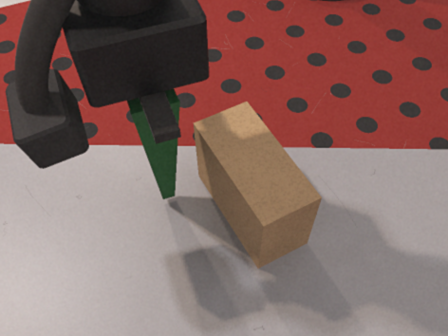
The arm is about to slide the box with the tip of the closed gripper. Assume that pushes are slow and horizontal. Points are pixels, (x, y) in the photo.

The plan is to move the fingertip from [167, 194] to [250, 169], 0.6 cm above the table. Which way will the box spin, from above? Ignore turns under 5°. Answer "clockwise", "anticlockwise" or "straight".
clockwise

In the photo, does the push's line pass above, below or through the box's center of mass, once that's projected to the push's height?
Above it

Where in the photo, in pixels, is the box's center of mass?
[252, 185]

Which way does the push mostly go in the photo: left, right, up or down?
right
